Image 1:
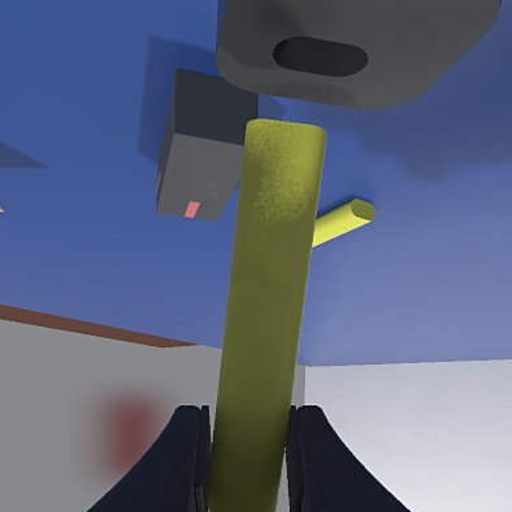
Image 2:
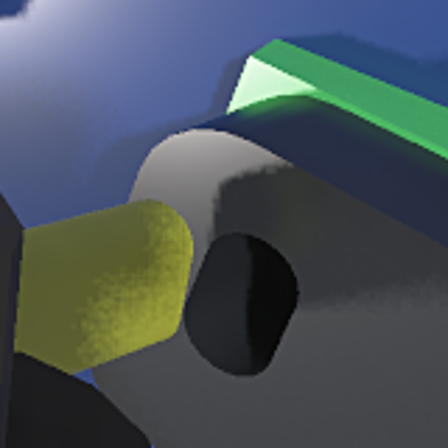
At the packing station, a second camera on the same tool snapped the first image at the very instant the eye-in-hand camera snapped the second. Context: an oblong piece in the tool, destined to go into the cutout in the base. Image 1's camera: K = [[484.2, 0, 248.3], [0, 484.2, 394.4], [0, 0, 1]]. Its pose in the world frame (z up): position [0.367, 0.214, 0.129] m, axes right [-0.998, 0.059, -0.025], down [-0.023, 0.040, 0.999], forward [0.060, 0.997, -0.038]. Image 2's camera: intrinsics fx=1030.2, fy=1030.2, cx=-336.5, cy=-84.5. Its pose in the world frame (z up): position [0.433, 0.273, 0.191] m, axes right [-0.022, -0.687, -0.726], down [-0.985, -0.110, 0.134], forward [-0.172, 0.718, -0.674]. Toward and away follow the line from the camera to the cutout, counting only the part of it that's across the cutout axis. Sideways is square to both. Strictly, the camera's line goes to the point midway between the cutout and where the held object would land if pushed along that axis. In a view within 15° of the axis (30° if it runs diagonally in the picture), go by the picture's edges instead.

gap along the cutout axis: 11.9 mm
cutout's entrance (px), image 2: (238, 305)
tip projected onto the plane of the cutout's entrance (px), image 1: (290, 72)
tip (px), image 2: (150, 269)
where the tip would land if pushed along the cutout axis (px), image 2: (199, 243)
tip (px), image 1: (286, 130)
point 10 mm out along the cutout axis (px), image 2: (198, 330)
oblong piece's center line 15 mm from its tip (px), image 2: (73, 294)
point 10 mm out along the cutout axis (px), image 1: (317, 109)
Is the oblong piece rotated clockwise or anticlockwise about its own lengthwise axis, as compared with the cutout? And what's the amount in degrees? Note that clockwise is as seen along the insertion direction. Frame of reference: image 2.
anticlockwise, 11°
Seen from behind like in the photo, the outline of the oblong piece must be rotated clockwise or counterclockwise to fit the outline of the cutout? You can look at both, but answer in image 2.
clockwise
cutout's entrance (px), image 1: (320, 58)
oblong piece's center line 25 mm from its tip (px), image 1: (272, 247)
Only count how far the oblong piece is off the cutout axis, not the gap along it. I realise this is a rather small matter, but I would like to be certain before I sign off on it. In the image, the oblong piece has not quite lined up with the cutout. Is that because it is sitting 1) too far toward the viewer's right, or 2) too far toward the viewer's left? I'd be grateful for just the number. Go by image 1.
2
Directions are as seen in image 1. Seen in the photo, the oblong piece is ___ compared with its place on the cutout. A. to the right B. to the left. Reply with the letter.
B
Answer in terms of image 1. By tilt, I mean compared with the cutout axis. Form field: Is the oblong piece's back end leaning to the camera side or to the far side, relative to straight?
The back end leans 4° to the far side.
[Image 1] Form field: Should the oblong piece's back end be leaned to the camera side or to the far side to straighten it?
The back end should be leaned 4° to the camera side.
